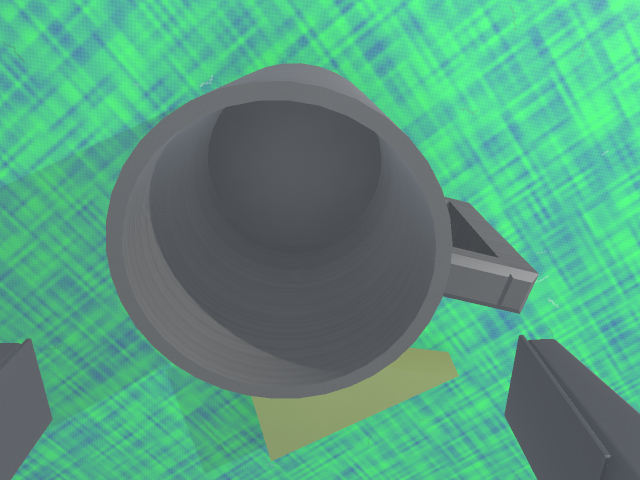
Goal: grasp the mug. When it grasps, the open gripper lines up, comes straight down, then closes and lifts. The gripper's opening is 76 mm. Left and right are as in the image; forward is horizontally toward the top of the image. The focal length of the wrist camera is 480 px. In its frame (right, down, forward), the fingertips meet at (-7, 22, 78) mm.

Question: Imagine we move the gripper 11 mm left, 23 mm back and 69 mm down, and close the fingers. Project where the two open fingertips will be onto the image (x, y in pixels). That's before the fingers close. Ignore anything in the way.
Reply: (139, 297) and (382, 295)

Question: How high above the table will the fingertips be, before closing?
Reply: 54 mm

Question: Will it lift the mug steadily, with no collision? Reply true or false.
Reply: false
